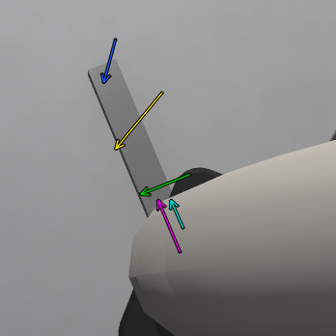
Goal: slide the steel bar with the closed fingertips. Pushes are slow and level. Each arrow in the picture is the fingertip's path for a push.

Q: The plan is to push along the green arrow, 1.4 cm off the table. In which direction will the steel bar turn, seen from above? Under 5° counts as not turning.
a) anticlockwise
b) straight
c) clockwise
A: c
